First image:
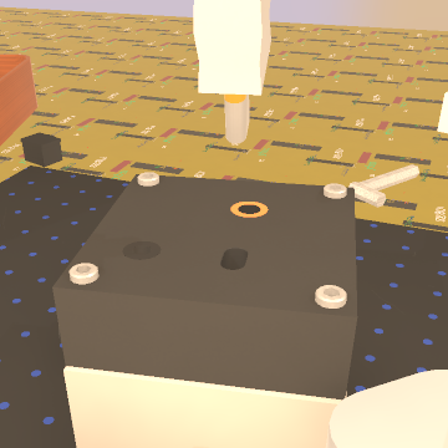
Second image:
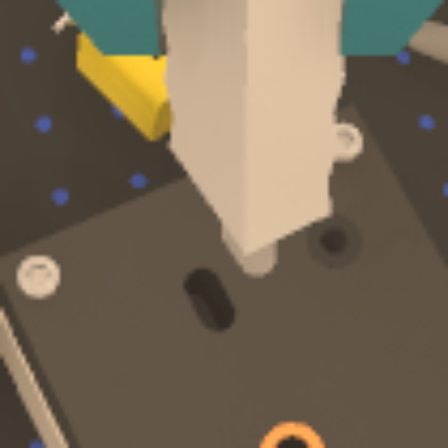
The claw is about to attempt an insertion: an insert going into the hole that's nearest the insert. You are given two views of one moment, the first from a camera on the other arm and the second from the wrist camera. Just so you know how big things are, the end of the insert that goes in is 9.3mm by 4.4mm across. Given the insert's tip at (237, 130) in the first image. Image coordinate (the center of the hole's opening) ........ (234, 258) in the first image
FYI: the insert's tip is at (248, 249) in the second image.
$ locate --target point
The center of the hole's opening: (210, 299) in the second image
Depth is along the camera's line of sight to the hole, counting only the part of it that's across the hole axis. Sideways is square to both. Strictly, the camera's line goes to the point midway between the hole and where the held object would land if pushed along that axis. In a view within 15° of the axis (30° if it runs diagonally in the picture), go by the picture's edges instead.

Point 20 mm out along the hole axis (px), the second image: (230, 262)

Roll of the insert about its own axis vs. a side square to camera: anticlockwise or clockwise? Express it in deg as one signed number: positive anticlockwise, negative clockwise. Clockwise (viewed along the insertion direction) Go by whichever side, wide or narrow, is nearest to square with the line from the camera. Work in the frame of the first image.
-8
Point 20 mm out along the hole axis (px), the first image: (235, 179)
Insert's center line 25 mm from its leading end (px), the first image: (234, 16)
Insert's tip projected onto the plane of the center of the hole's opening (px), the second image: (214, 307)

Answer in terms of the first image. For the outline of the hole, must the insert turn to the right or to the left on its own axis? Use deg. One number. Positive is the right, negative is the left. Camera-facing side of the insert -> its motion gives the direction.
-1
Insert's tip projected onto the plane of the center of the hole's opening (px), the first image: (235, 255)

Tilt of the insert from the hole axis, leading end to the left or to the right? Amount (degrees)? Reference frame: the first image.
Right, 2 degrees

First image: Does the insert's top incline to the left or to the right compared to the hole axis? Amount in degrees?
Left, 2 degrees

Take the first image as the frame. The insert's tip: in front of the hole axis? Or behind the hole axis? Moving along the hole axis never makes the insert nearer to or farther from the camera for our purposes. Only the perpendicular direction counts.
Behind

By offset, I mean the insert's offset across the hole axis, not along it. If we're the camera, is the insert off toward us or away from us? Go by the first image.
away from us

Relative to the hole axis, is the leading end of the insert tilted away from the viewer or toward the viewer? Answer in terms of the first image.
Away

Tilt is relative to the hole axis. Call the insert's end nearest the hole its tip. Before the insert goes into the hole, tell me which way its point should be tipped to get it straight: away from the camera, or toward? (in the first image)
Toward
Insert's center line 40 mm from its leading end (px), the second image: (249, 35)

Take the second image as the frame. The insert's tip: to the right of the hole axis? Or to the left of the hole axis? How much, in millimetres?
Right, 1 mm

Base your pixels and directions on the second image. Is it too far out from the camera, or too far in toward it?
Too far in toward the camera, 1 mm.

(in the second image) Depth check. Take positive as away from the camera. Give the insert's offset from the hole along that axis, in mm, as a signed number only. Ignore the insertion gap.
-1
